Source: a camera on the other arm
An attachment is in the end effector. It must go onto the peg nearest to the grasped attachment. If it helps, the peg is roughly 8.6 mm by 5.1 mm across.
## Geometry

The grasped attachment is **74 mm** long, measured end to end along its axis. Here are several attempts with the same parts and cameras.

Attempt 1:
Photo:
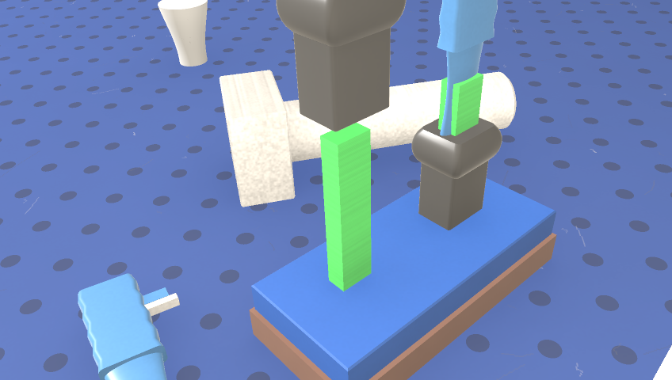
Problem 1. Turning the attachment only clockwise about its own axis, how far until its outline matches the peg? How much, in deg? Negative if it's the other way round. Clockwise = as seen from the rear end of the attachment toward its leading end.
0
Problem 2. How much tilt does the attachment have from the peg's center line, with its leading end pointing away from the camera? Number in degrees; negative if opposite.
0
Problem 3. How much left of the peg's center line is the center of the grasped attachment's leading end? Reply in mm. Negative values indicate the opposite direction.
0
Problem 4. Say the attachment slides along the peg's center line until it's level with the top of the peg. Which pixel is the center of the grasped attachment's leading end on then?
(345, 132)
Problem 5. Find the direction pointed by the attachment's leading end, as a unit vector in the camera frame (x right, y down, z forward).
[0.04, 0.82, 0.57]

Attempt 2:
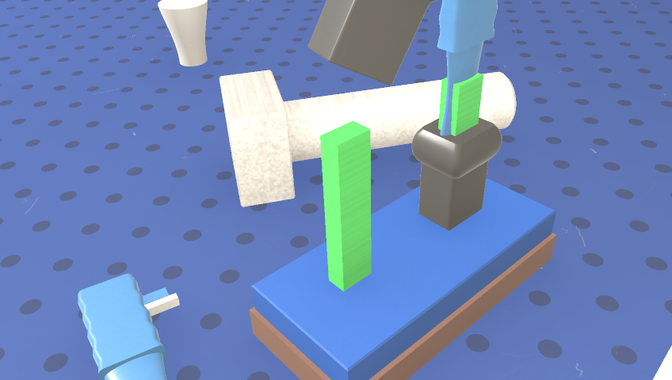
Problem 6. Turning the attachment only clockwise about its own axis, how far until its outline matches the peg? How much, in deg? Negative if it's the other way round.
-18
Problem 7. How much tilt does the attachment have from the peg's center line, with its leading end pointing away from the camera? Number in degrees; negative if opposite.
-17
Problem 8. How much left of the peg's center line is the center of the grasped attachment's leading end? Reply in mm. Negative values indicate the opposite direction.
-1
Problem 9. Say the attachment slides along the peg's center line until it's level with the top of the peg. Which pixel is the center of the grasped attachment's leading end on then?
(350, 127)
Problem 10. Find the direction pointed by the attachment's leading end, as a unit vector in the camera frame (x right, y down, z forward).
[-0.40, 0.87, 0.28]

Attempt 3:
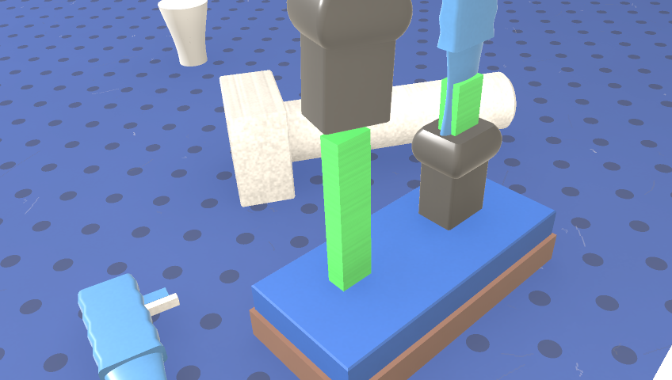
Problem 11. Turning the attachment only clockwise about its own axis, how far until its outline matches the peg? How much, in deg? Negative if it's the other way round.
-15
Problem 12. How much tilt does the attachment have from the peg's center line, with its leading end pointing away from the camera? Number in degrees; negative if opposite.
-3
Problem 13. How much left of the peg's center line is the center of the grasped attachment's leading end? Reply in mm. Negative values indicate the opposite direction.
0
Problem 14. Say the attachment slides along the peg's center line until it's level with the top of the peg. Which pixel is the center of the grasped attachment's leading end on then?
(345, 132)
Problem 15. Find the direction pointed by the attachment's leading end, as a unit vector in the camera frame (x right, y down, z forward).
[-0.02, 0.85, 0.52]

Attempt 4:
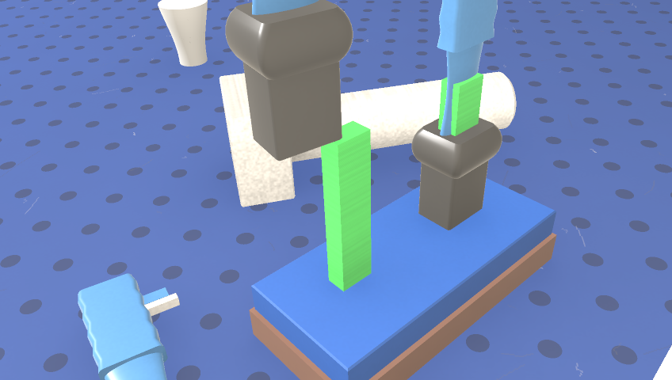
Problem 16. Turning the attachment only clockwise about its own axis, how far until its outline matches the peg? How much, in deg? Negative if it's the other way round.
-9
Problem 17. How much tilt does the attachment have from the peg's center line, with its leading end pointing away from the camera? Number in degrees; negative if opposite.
0
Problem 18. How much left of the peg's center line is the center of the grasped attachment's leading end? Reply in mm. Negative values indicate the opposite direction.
9
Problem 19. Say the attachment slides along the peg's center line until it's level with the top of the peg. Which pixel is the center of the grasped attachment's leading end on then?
(297, 139)
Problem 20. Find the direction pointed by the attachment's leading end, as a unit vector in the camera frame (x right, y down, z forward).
[0.04, 0.82, 0.57]

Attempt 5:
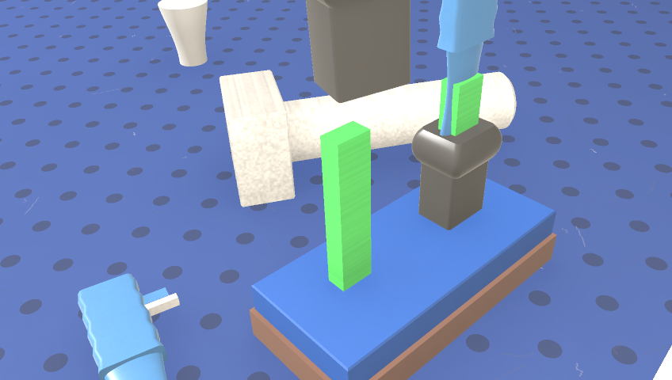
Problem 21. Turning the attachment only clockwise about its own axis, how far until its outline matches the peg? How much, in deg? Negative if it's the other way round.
-16
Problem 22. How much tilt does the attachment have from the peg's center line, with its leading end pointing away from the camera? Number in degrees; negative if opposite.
1
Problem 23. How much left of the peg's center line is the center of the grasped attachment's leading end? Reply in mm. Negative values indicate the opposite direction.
-3
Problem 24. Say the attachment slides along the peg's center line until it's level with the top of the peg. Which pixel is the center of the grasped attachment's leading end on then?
(362, 143)
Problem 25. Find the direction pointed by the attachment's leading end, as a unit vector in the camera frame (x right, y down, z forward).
[0.07, 0.82, 0.57]

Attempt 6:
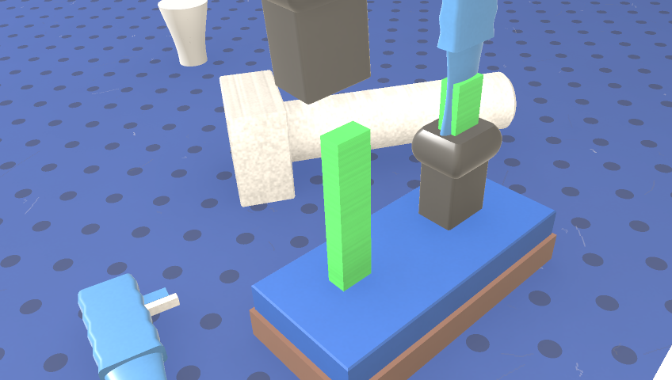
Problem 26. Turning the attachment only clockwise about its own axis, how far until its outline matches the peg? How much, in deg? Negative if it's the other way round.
-4
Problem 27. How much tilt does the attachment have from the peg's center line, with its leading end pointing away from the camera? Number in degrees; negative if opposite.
3
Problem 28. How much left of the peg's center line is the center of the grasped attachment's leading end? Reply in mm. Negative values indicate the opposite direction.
4
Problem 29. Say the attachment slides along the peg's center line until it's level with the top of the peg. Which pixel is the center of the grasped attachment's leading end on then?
(326, 141)
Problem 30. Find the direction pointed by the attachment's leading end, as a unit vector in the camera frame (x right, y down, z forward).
[0.08, 0.79, 0.61]

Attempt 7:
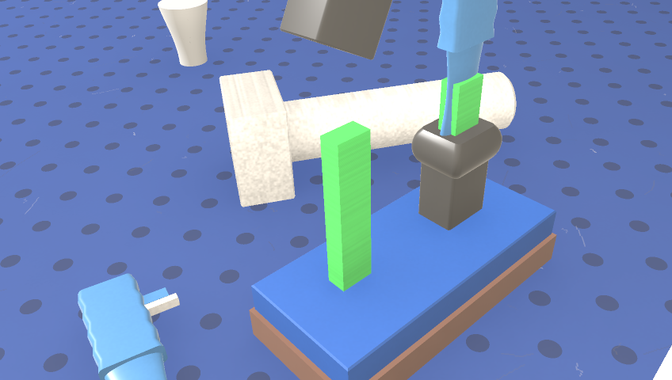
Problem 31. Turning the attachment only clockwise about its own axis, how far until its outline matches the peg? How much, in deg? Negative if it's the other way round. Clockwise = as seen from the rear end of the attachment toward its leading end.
-1
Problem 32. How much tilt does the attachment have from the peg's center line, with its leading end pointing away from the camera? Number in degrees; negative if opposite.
-21
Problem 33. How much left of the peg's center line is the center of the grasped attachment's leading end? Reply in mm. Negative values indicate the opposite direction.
3
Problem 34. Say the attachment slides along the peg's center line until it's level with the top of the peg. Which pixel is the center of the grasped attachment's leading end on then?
(331, 138)
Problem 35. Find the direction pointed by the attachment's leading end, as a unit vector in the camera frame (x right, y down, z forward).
[-0.30, 0.93, 0.22]

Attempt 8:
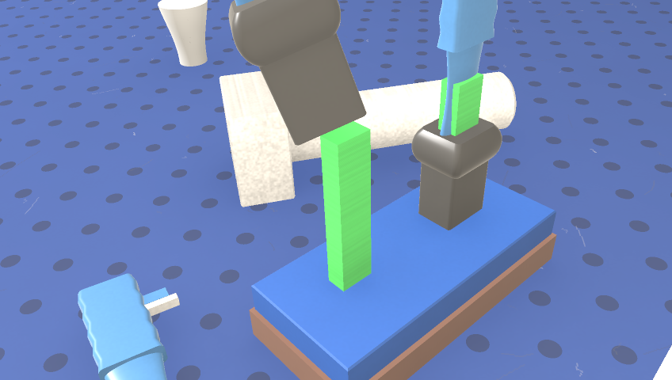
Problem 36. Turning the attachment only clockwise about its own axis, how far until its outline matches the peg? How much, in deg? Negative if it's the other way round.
-28
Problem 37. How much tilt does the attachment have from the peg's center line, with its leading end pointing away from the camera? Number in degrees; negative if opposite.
-3
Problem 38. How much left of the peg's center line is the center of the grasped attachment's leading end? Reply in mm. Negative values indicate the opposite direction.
4
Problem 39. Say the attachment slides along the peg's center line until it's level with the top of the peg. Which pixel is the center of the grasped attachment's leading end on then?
(327, 139)
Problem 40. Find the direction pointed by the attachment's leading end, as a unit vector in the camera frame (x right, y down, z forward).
[0.35, 0.79, 0.50]
